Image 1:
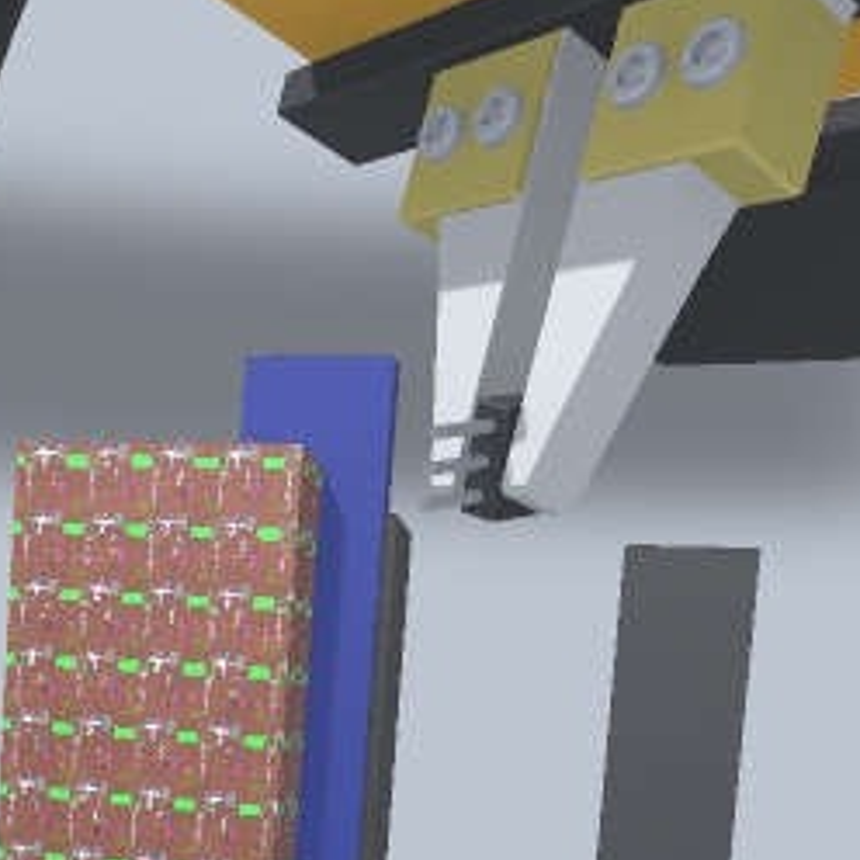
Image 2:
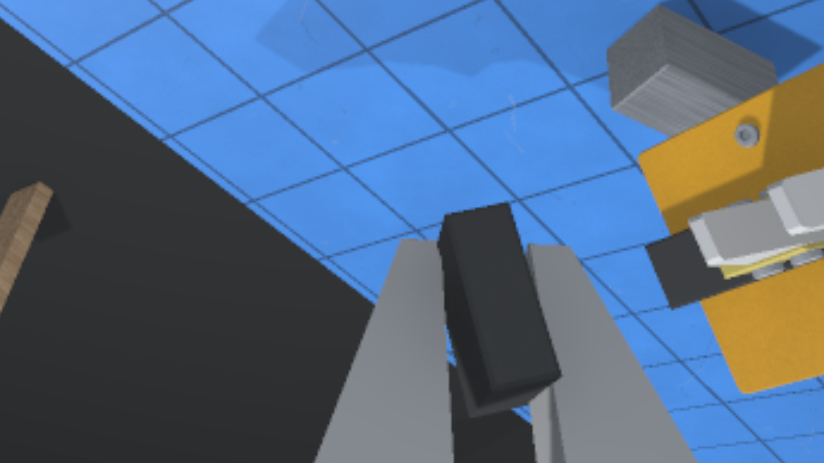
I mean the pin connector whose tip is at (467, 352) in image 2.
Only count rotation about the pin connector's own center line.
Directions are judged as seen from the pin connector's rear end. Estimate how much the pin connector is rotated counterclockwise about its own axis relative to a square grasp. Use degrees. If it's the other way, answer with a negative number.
14
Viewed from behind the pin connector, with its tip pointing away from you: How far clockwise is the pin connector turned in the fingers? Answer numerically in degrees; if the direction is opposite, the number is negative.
-14
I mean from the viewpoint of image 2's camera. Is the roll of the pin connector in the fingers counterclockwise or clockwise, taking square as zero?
Counterclockwise
